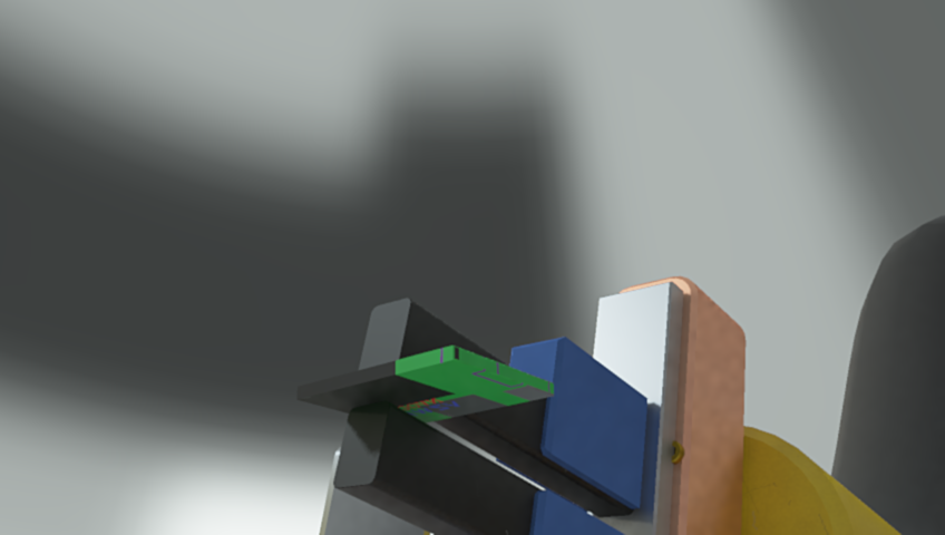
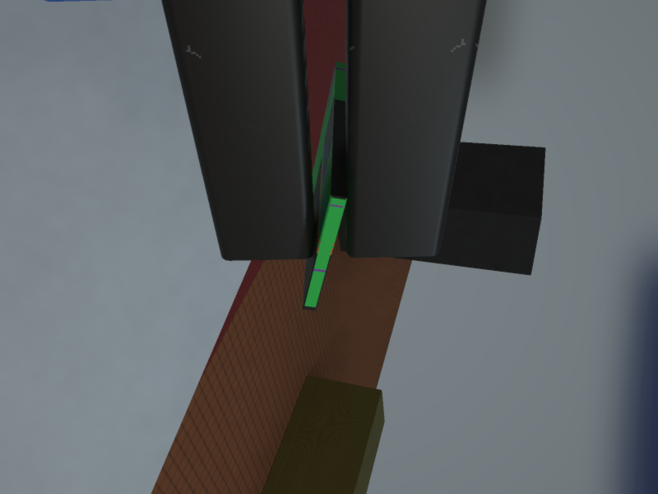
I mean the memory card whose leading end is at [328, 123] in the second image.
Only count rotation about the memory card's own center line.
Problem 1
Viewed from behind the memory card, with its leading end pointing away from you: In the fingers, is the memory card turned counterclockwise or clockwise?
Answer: Clockwise

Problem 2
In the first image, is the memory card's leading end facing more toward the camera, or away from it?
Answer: Toward

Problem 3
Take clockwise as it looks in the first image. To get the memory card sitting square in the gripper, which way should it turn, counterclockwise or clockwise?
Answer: Clockwise

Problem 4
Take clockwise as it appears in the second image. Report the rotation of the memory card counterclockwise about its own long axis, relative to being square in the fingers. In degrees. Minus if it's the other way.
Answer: -11

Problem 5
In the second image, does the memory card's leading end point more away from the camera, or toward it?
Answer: Away

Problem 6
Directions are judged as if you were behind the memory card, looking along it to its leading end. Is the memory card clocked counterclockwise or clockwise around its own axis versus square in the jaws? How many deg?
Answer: 11° clockwise
